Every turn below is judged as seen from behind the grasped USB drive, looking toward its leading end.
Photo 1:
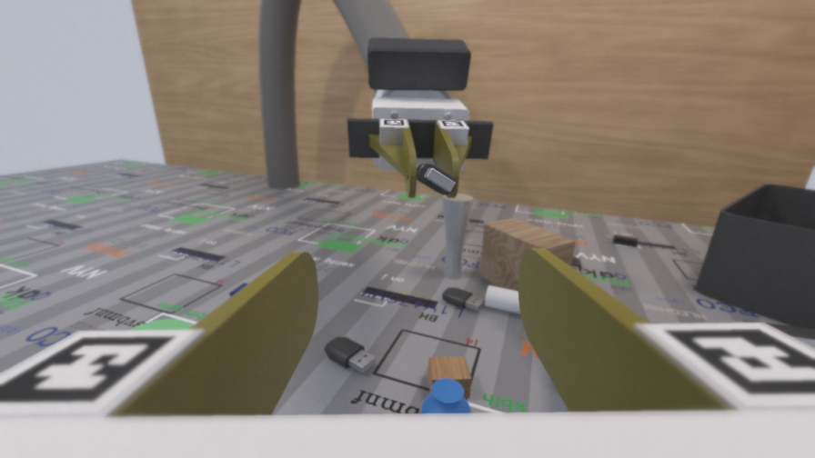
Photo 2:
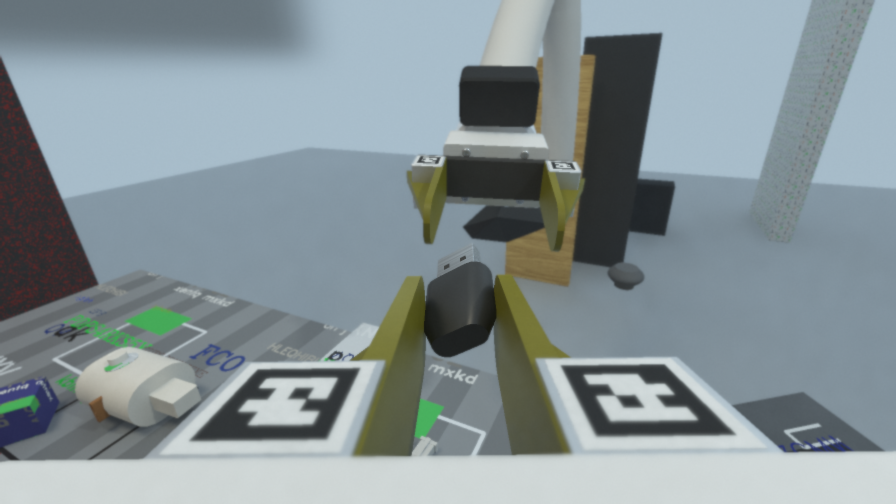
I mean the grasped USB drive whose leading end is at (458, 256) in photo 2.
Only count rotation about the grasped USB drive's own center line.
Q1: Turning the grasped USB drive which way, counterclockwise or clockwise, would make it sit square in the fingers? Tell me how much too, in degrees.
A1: 31.1° clockwise
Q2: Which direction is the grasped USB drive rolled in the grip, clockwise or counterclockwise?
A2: counterclockwise
